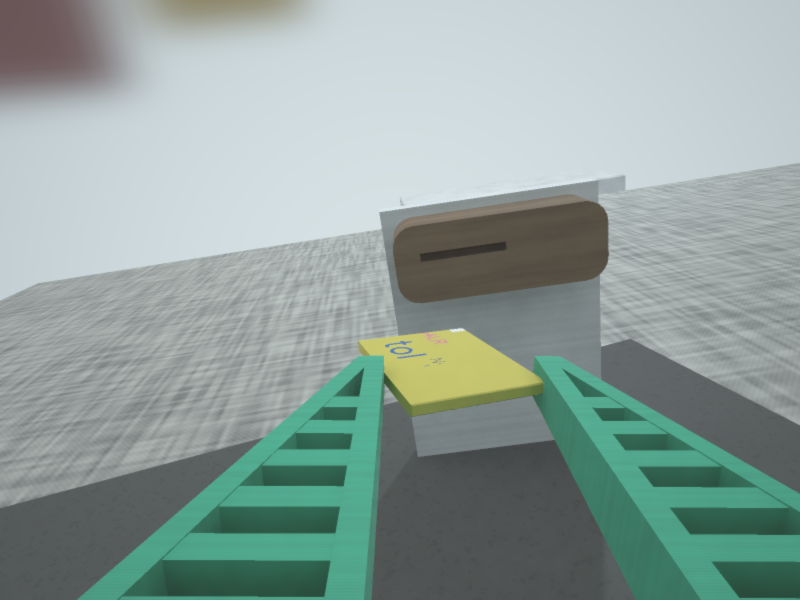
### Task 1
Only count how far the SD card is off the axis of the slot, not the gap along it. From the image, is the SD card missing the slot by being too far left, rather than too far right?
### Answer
Yes

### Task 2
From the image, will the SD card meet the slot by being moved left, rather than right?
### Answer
No

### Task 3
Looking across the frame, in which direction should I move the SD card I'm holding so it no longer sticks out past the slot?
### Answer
To the right.

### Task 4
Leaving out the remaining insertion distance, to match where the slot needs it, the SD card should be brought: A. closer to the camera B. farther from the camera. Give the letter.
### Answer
A

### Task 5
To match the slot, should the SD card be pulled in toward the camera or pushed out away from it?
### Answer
Pulled in

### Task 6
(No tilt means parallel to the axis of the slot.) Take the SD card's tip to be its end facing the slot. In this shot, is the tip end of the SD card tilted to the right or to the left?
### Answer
It's tilted to the left.

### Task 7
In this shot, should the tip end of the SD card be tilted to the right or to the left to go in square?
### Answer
It should be tilted to the right.

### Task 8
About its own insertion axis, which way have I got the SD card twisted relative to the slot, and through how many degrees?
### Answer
Clockwise, through 8 degrees.

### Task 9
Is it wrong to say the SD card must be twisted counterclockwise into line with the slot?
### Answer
No

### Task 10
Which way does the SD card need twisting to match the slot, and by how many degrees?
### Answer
Counterclockwise, 8°
